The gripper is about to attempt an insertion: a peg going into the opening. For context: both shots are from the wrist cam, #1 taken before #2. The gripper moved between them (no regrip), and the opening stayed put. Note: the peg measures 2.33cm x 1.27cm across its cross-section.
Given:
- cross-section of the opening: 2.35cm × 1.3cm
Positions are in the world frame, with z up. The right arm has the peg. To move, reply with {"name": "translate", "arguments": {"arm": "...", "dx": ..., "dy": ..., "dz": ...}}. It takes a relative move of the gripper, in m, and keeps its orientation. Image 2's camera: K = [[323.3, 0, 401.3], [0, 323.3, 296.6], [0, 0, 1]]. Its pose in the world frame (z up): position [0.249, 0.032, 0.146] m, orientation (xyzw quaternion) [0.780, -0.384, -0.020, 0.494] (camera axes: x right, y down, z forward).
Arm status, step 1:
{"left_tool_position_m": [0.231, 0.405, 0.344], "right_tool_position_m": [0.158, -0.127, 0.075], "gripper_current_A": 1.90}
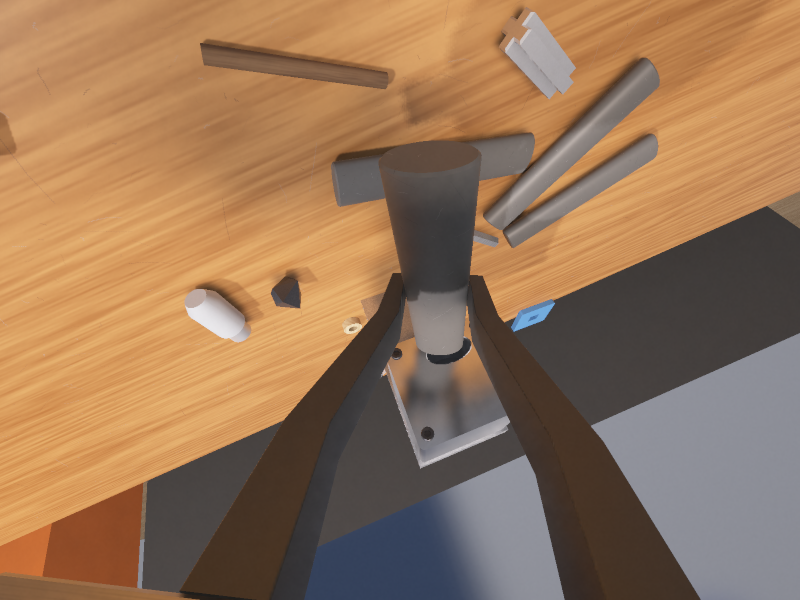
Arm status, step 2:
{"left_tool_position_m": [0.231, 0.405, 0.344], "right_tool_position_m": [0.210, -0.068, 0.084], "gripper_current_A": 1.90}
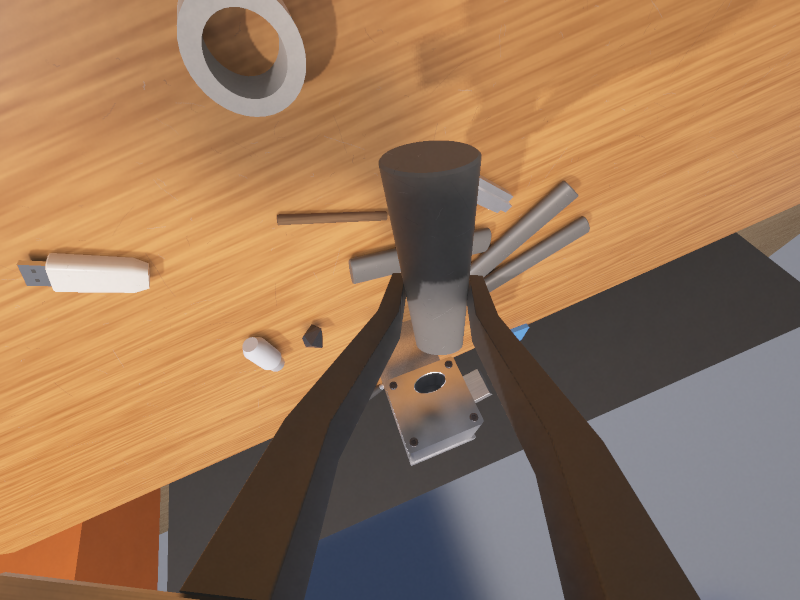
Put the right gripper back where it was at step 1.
{"name": "translate", "arguments": {"arm": "right", "dx": -0.052, "dy": -0.059, "dz": -0.009}}
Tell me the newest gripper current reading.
1.90 A
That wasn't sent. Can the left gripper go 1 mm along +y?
{"name": "translate", "arguments": {"arm": "left", "dx": 0.000, "dy": 0.001, "dz": 0.000}}
